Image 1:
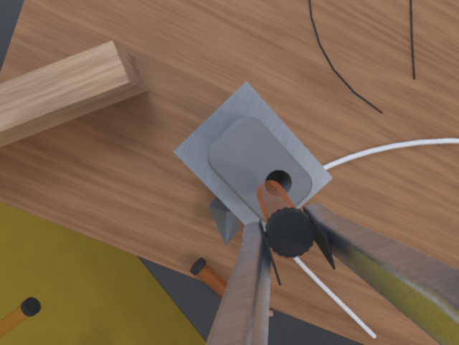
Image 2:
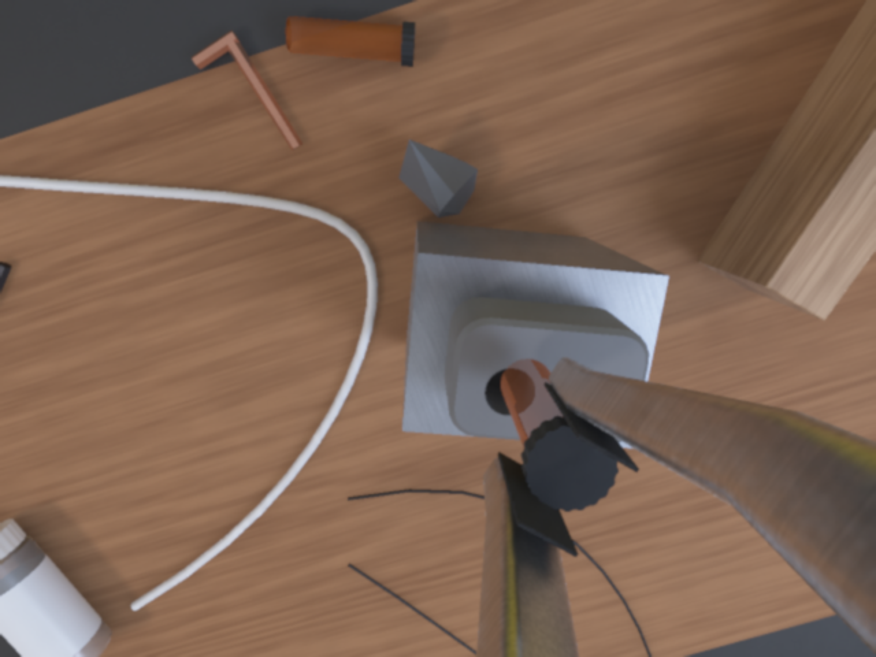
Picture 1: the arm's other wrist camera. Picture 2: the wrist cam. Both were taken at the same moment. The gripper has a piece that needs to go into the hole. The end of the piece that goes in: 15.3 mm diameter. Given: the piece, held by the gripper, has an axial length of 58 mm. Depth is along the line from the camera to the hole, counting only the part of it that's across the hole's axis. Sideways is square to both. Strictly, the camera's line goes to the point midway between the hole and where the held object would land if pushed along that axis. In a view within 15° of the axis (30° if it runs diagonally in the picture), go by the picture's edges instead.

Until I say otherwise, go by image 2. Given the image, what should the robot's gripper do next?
Swing the piece's back end 4° away from the camera, pivoting on its tip. Shift the piece 5.6 mm left and 5.4 mm away from the camera. Then push it straight in.
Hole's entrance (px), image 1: x=278, y=183
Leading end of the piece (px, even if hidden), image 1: x=269, y=193
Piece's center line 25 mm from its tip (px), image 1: x=277, y=207
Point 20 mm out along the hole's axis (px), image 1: x=285, y=190
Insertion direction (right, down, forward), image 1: [-0.04, -0.16, 0.99]
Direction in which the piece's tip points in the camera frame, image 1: [-0.02, -0.21, 0.98]
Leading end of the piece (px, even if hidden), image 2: x=526, y=382
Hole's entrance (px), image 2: x=510, y=392
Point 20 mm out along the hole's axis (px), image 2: x=520, y=418
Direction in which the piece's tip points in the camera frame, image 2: [-0.02, -0.21, 0.98]
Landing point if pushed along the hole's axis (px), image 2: x=520, y=370
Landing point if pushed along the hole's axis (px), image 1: x=266, y=189
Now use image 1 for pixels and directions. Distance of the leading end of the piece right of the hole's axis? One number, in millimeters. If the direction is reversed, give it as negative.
-7.0
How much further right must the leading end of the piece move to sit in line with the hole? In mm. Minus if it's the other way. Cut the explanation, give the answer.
+7.0
